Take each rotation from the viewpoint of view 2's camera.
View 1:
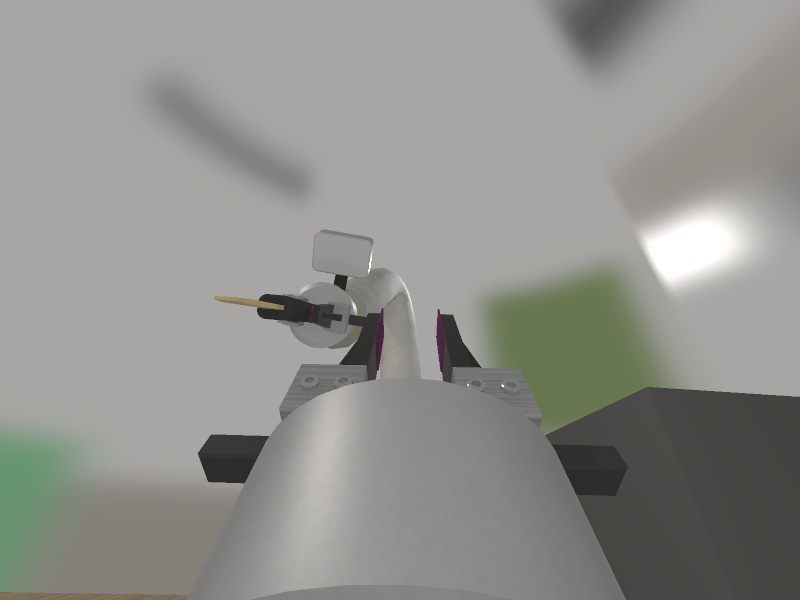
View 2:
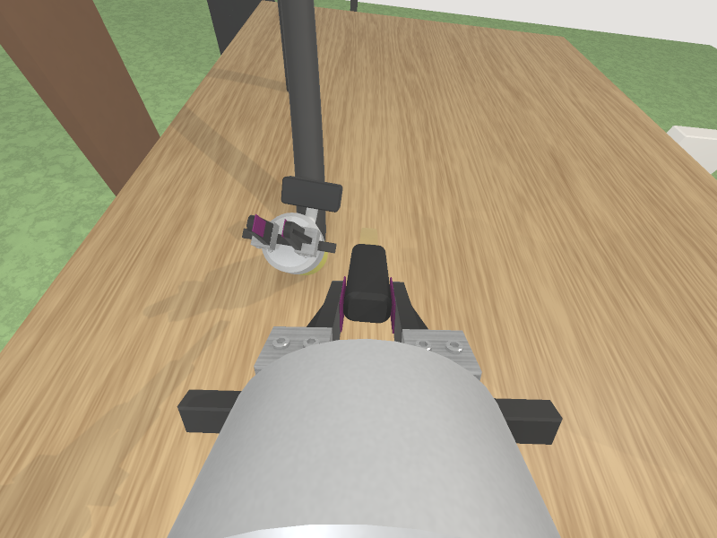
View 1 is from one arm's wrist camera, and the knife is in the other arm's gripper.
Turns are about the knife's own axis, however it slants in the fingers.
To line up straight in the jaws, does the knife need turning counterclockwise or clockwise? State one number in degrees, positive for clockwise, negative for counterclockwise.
-4.2
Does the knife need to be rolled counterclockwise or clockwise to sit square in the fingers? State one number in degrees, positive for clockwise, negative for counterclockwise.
-4.2
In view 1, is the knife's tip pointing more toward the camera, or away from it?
Toward
